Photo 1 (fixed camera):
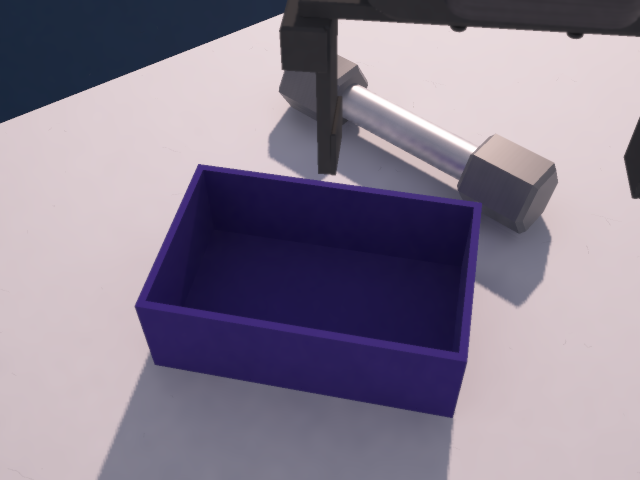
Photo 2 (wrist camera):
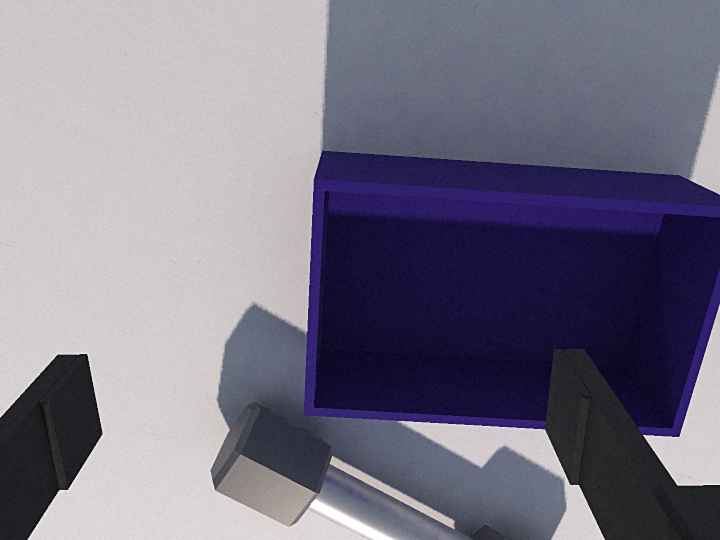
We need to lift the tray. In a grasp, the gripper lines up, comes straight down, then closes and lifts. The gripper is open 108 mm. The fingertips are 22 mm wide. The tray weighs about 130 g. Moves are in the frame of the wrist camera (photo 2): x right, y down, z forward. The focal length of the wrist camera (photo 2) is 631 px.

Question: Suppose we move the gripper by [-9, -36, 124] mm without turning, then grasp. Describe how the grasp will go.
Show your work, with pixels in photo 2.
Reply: Open fingertips: [194, 256] and [442, 253]
Their height above the table: 14 mm
Way in: clear.
The fingers overlap it by 39 mm from their tips.
Width at the pads: 5 mm
Once gripped, the pads press on it head-on.
Weight: about 130 g
Center of mass: [494, 285], 76 mm horizontally from the middle of where it's gripped
The pads can hold that.
Answer: It's held firmly, and lifts cleanly.

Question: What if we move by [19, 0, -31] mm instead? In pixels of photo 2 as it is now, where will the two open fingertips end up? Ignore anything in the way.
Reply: [128, 426] and [700, 421]

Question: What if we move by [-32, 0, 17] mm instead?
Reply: [4, 381] and [410, 377]

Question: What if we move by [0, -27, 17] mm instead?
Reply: [122, 280] and [529, 275]

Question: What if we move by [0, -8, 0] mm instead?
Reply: [96, 362] and [548, 357]

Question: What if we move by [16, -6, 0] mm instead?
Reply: [162, 369] and [615, 364]

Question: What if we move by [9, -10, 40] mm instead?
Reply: [181, 335] and [538, 331]
